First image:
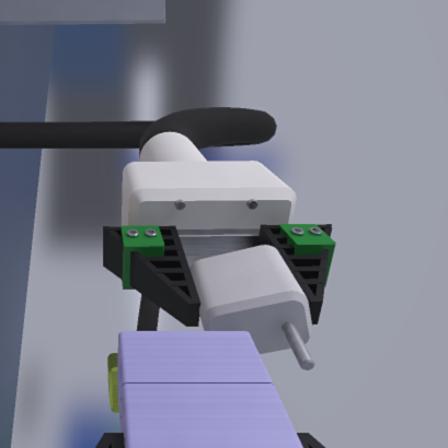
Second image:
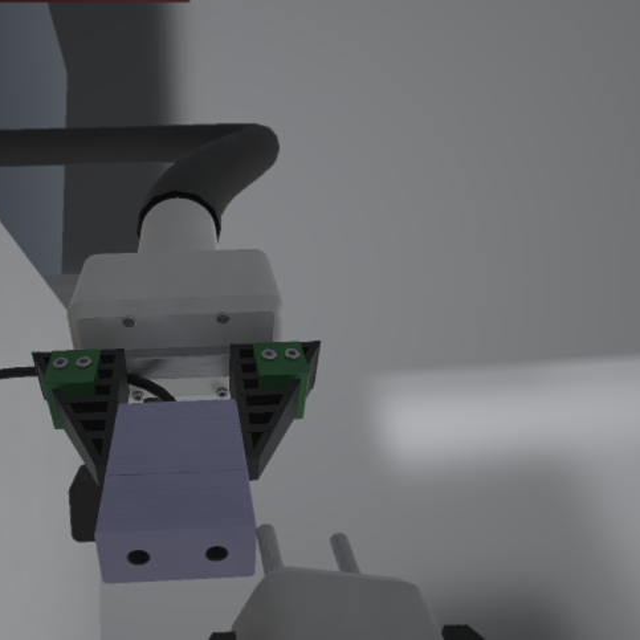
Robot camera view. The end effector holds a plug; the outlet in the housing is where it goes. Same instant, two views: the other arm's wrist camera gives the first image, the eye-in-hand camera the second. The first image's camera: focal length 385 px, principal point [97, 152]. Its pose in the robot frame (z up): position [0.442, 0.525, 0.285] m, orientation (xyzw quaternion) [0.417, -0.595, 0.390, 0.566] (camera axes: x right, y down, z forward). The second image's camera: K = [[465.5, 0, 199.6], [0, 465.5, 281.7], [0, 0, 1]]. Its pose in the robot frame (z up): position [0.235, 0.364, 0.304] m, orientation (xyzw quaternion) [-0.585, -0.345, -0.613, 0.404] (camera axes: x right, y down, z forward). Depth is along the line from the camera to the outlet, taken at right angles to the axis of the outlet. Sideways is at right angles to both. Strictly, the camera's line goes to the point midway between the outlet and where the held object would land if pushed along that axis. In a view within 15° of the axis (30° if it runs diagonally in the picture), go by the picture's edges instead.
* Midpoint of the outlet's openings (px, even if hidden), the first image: [181, 356]
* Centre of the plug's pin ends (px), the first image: [276, 372]
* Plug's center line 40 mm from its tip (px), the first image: [238, 281]
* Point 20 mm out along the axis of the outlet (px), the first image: [170, 307]
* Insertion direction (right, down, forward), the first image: [0.00, 0.35, -0.94]
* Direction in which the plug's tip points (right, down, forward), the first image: [-0.05, 0.39, -0.92]
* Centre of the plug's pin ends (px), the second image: [301, 532]
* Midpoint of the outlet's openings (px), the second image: [177, 555]
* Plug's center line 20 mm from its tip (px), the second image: [329, 628]
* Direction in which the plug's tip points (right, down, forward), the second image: [-0.08, -0.47, 0.88]
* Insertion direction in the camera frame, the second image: [-0.04, -0.44, 0.90]
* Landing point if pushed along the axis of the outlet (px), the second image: [301, 529]
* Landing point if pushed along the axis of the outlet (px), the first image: [277, 374]
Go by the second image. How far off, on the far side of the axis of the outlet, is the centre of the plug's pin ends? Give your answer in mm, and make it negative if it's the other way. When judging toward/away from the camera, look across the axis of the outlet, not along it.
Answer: -4.6
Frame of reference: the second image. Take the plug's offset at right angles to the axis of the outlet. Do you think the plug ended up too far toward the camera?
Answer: Yes
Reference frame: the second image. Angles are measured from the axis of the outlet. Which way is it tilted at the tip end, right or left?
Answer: left
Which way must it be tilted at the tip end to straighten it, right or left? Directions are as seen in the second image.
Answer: right
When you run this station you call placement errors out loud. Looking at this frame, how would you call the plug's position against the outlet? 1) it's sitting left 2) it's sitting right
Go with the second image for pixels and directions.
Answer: 2
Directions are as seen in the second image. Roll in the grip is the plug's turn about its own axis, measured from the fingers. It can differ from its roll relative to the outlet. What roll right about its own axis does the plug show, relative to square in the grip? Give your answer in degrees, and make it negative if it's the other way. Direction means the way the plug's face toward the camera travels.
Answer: 19
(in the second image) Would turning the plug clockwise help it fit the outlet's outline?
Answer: No.
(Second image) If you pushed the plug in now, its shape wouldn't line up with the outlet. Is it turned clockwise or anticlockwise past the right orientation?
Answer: It's turned clockwise past it.
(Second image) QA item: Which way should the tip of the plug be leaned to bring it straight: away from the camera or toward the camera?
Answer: The tip should be leaned 3° away from the camera.
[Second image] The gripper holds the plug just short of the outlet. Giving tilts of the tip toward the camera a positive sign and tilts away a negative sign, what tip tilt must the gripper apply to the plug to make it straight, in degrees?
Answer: -3°
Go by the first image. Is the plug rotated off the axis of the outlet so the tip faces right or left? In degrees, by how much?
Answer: Left, 3 deg
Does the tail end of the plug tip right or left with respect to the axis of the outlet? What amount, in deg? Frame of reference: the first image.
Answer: Right, 3 deg
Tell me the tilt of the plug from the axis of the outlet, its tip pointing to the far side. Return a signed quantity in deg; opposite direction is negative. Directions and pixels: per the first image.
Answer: 1
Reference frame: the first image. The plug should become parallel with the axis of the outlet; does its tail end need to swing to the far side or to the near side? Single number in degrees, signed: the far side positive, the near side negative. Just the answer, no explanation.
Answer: 1
